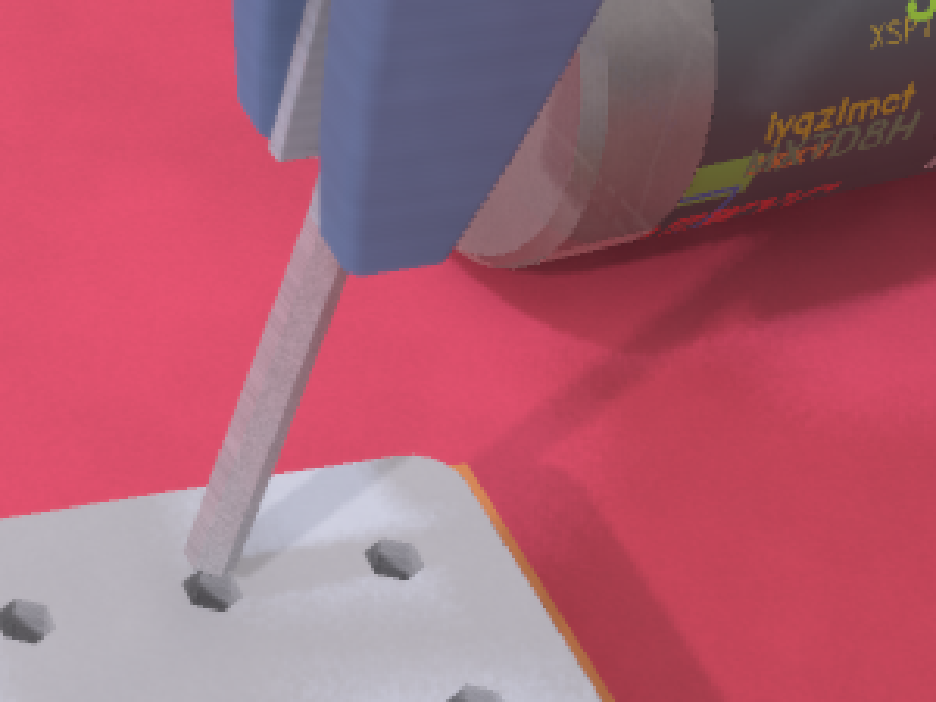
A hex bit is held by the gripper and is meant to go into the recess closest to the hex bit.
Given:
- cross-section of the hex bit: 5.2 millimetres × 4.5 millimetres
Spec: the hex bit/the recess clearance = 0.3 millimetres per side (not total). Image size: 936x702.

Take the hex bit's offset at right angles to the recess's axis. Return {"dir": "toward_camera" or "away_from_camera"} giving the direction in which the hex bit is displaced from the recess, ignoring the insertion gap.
{"dir": "away_from_camera"}

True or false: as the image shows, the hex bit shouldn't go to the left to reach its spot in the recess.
True

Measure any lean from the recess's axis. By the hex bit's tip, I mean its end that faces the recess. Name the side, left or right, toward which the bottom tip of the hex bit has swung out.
left

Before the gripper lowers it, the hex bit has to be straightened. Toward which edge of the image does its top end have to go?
Left

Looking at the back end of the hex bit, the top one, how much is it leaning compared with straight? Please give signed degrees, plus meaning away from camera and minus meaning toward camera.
+11°

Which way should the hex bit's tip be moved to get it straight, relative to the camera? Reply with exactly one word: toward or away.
away

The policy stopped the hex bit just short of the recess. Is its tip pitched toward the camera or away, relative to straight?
Its tip is pitched toward the camera.
